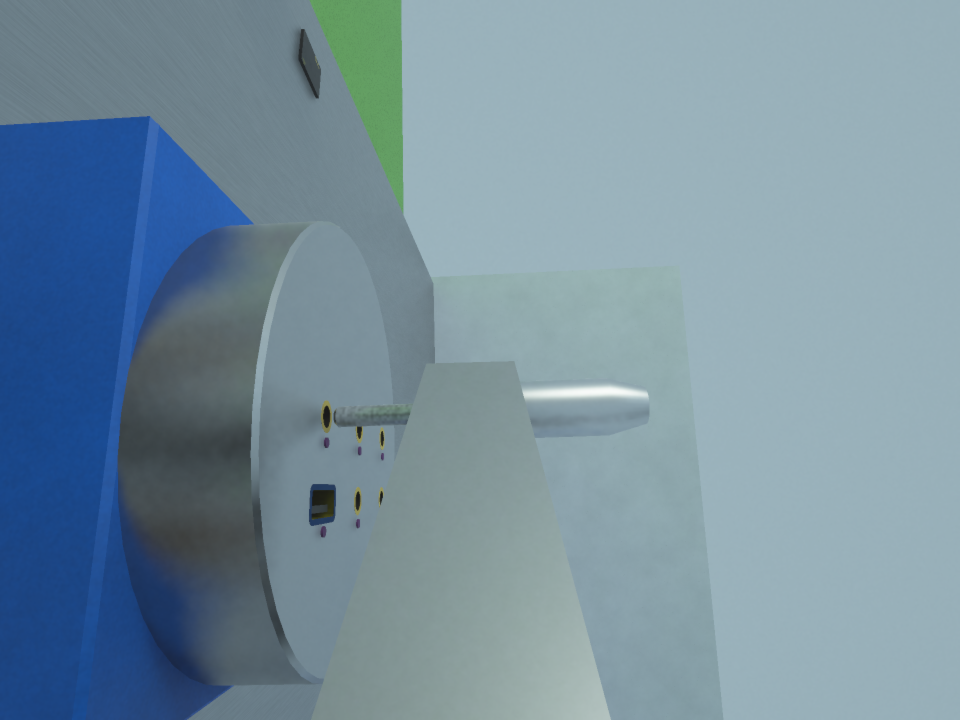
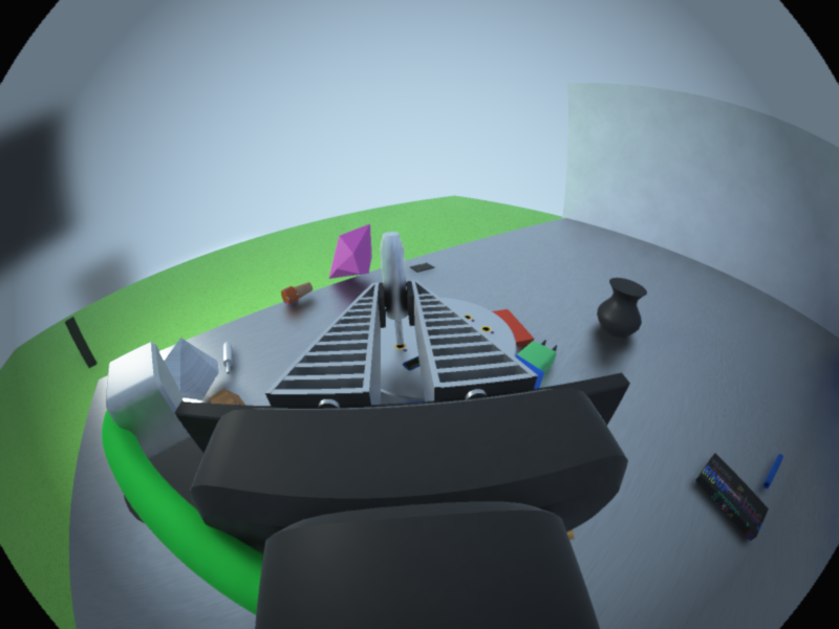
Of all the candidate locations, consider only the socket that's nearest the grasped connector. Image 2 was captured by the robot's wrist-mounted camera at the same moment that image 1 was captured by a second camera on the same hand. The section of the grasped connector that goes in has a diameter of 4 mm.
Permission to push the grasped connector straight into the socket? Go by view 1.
Yes. It's lined up and straight, so guide it straight in.
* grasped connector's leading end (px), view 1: (335, 417)
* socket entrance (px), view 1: (326, 416)
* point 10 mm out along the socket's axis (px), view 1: (377, 414)
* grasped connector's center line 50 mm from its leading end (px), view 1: (597, 406)
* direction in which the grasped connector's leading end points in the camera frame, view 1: [-1.00, 0.04, 0.04]
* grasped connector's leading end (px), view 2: (400, 343)
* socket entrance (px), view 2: (400, 346)
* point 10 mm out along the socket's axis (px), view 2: (398, 330)
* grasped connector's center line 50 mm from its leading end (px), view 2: (392, 252)
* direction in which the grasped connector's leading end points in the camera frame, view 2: [0.04, 0.86, 0.51]
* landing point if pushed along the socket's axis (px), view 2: (400, 346)
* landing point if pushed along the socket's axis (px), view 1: (326, 417)
